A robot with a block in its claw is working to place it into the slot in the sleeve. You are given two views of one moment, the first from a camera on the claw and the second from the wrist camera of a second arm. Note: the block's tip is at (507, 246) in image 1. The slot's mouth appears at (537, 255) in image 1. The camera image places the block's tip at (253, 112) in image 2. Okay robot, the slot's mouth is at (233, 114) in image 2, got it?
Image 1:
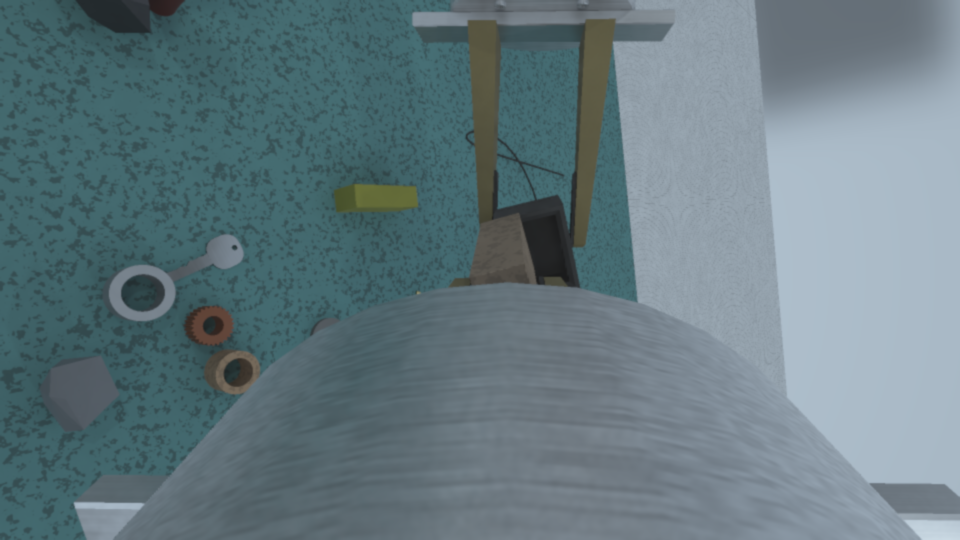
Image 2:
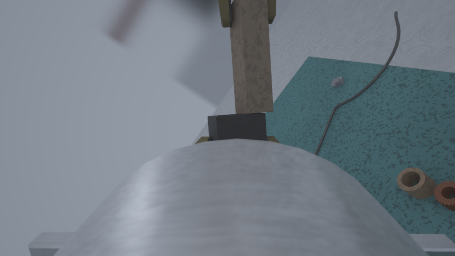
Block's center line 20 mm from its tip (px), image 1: (507, 259)
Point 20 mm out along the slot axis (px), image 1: (540, 270)
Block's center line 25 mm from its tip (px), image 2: (250, 73)
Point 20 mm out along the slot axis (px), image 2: (231, 84)
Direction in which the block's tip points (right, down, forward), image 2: [0.07, 0.99, 0.08]
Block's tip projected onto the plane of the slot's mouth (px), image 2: (253, 113)
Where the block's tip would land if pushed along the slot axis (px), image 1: (507, 245)
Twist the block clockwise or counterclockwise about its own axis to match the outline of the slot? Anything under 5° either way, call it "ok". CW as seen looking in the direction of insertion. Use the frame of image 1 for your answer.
ok
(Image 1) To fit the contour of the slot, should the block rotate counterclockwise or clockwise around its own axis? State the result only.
Clockwise
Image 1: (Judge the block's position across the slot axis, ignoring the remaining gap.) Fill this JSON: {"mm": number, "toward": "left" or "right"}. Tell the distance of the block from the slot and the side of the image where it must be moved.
{"mm": 12, "toward": "right"}
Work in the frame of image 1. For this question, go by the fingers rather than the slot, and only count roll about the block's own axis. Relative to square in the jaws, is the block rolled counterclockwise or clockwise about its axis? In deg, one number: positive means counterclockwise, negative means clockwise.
15
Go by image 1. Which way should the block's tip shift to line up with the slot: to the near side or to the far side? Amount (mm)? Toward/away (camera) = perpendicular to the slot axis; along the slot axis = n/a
Far side, 6 mm
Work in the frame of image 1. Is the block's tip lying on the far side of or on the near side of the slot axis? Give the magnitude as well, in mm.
Near side, 6 mm
